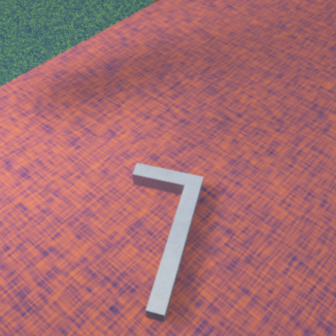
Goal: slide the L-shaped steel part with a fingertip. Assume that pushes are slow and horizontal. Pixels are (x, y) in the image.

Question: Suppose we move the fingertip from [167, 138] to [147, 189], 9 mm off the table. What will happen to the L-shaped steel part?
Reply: It slides, and turns counterclockwise by about 15° (seen from above).
